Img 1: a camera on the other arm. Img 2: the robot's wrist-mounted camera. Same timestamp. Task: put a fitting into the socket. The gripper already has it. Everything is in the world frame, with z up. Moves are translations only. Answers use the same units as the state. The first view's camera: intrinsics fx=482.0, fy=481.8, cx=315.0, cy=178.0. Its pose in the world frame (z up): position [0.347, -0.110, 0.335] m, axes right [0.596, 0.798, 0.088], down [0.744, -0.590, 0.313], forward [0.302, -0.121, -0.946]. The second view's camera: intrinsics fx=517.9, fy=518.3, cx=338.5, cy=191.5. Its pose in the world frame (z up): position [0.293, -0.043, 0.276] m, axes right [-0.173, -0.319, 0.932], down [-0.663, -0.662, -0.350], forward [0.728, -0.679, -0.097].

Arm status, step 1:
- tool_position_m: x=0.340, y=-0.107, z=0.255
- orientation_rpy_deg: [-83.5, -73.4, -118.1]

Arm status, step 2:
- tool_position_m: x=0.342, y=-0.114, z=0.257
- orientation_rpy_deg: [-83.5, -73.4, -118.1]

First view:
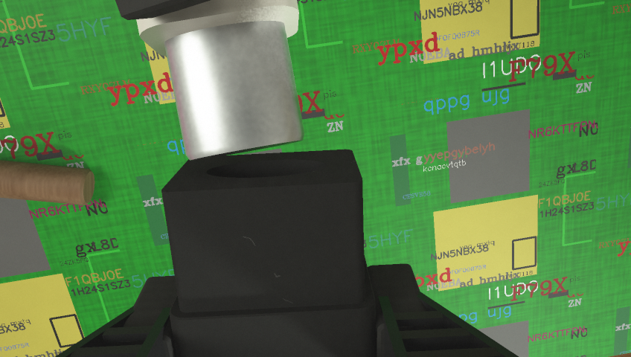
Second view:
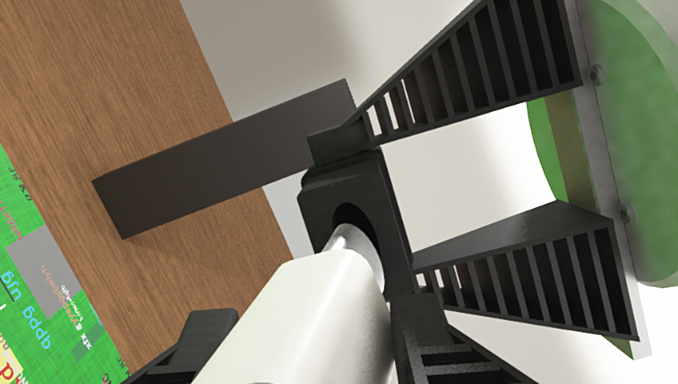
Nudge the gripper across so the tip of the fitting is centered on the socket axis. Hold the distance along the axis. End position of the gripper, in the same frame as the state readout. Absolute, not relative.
x=0.344, y=-0.112, z=0.257

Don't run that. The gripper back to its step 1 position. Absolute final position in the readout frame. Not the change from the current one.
x=0.340, y=-0.107, z=0.255
